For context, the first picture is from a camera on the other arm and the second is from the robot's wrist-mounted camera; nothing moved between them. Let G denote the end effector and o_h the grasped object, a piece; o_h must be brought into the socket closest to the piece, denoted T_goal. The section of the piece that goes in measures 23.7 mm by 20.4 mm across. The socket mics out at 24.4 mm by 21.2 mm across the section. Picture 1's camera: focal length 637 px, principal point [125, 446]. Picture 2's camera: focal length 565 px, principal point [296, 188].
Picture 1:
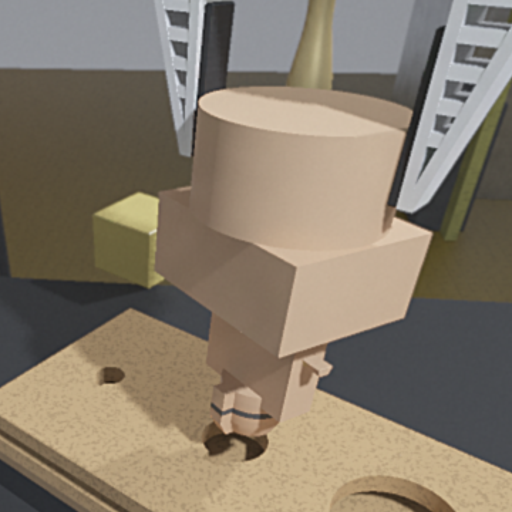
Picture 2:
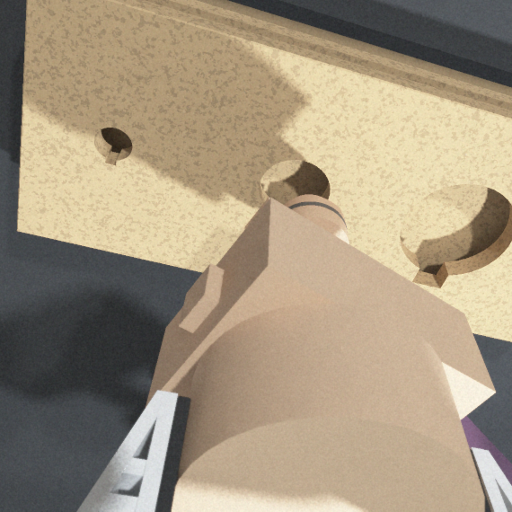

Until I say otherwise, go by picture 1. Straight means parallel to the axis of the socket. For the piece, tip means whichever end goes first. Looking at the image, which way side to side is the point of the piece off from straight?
Left
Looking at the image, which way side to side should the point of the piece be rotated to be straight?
Right
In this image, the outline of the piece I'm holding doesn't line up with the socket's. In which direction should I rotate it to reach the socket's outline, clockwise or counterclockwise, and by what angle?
Counterclockwise, 19°.
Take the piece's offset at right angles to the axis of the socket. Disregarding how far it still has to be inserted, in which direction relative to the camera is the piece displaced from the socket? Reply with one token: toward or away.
toward
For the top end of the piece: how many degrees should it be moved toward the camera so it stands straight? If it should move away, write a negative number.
+4°
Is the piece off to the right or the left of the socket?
It's off to the right.
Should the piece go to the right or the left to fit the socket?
It should go to the left.
